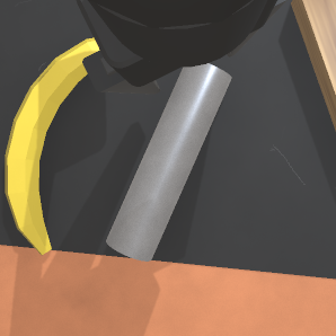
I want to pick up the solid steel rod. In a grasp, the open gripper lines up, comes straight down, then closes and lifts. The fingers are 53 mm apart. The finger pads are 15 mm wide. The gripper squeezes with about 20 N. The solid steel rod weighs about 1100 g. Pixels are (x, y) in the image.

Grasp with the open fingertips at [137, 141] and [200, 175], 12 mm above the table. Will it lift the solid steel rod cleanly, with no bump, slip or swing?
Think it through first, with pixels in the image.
Way in: clear.
The fingers overlap it by 24 mm from their tips.
Width at the pads: 36 mm
Once gripped, the pads press on it about 5° from head-on.
Weight: about 1100 g
Center of mass: [169, 158], 1 mm horizontally from the middle of where it's gripped
The pads can hold that.
Answer: Yes.
